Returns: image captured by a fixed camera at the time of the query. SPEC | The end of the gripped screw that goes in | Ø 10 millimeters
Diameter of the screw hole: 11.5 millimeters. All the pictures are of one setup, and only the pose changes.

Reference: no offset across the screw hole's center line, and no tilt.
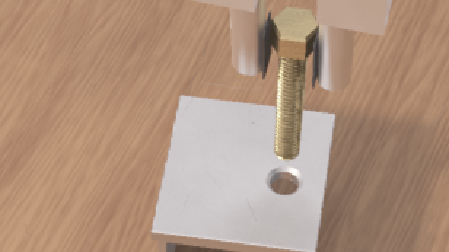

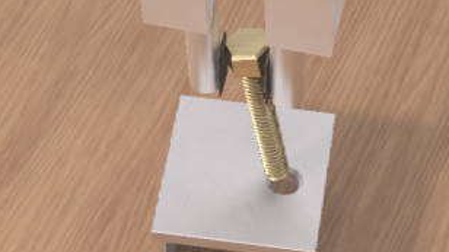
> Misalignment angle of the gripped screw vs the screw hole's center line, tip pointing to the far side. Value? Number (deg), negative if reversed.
-2

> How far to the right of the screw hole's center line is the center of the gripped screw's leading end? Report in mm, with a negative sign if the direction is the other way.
-3.1

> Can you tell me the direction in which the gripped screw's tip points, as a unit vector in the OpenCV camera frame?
[0.18, 0.62, 0.77]

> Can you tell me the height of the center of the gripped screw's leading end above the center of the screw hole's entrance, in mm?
3.7

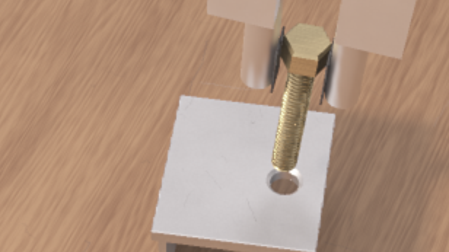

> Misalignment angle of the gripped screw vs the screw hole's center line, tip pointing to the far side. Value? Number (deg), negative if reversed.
+1

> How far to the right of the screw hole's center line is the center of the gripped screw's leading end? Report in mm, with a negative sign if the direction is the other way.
-0.8

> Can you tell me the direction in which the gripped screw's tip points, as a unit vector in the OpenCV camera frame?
[-0.09, 0.56, 0.82]

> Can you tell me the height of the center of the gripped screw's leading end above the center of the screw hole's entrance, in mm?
15.0

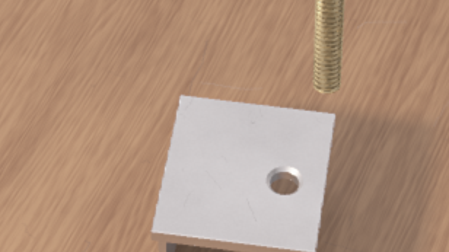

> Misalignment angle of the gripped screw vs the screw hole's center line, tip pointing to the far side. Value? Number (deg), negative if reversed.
-10

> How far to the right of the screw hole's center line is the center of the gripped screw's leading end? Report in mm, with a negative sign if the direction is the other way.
+12.5

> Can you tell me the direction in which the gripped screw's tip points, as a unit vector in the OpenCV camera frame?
[0.01, 0.72, 0.69]

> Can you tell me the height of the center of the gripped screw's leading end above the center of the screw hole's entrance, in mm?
64.4

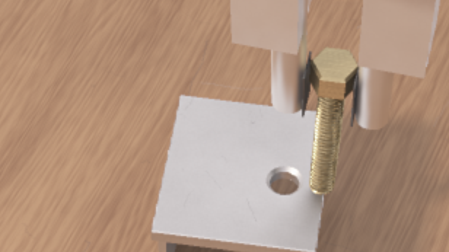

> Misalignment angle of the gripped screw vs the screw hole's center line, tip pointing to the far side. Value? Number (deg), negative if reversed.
+1

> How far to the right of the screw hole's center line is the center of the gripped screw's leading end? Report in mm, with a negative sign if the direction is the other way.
+14.2

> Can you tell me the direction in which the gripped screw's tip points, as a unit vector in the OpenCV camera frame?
[-0.02, 0.58, 0.82]

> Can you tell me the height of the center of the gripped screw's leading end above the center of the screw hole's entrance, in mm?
2.5

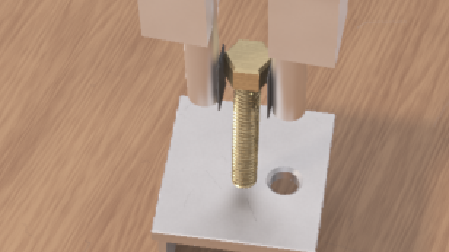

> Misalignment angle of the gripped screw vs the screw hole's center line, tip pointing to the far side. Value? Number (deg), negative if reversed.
0

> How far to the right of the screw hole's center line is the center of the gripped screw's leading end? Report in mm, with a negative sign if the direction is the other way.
-15.4

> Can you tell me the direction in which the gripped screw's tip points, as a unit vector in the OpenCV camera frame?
[-0.02, 0.58, 0.81]

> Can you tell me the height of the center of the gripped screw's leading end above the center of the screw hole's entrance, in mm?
5.3
